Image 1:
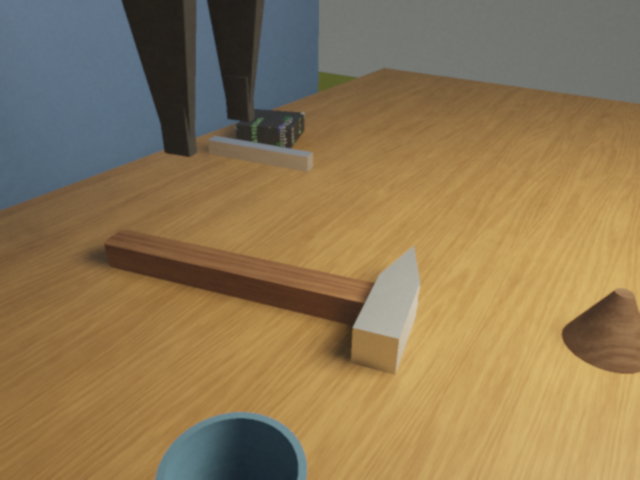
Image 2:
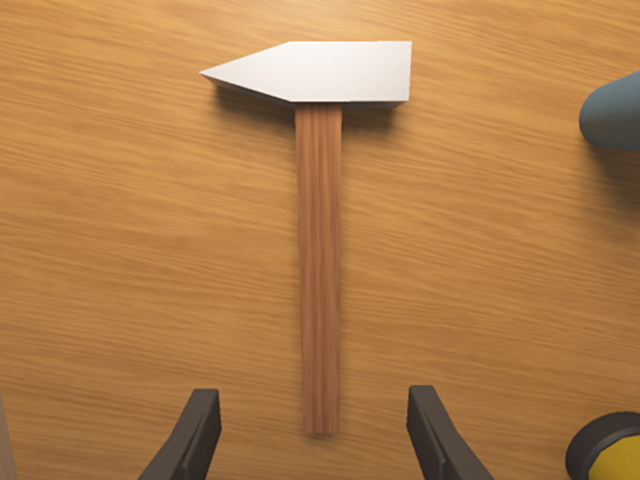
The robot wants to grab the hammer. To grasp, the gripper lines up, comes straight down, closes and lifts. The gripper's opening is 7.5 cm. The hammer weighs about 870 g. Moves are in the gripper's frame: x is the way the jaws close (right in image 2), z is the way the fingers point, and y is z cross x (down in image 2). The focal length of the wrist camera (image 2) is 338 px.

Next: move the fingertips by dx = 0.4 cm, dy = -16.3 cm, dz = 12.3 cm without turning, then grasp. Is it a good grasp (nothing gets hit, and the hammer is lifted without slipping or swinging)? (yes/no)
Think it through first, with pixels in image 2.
Open fingertips: (260, 55) and (376, 55)
Their height above the table: 0.9 cm
Way in: a finger hits the hammer at (239, 61).
Answer: no

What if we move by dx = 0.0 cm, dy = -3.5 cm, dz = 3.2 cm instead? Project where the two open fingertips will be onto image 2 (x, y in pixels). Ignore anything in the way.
(234, 297) and (394, 295)

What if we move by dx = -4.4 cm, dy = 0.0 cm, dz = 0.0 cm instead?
(108, 411) and (297, 407)

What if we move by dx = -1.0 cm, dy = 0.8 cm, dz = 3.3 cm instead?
(220, 375) and (369, 373)

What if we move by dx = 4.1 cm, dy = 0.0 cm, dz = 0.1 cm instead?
(323, 407) and (506, 404)

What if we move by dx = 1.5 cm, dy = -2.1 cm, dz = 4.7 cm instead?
(270, 310) and (413, 309)

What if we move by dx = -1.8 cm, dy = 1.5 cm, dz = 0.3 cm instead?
(182, 436) and (361, 433)
